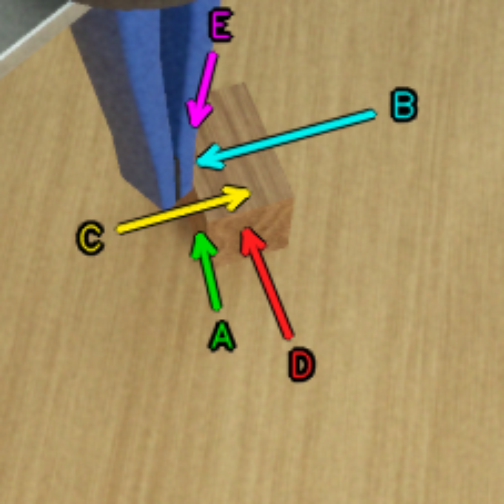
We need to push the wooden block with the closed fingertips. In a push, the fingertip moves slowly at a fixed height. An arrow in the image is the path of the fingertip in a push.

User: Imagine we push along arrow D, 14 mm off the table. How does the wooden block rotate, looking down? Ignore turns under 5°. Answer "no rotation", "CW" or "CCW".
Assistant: no rotation
